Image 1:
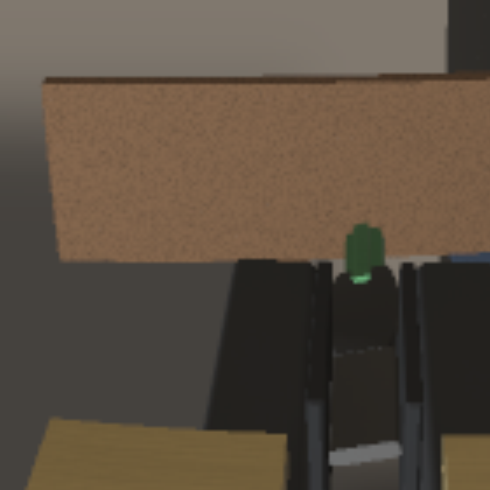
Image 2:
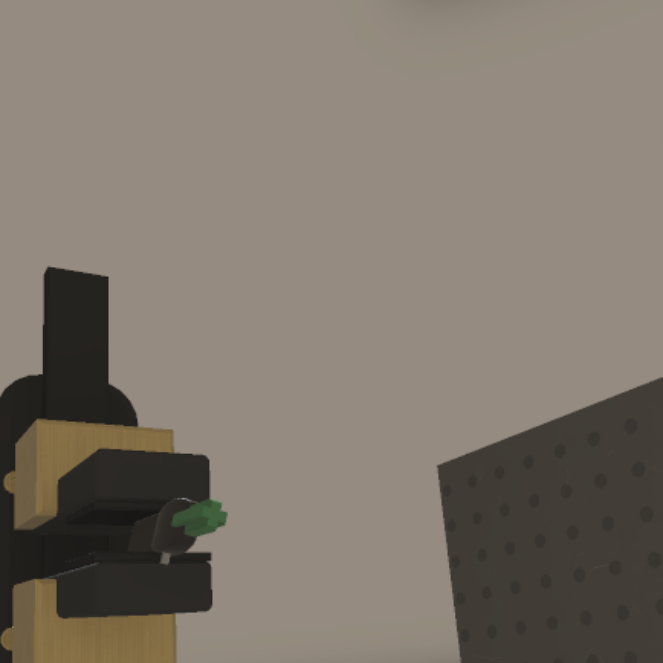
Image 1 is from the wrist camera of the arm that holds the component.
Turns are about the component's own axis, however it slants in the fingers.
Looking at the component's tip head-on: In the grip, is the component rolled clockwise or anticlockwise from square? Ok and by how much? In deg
Clockwise, 14 degrees
